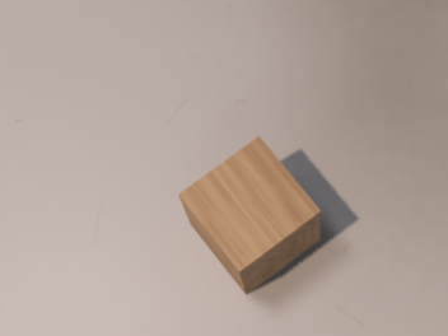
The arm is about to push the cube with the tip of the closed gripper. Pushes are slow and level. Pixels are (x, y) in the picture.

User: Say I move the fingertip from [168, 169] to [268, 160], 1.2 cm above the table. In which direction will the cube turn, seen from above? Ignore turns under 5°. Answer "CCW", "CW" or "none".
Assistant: CW
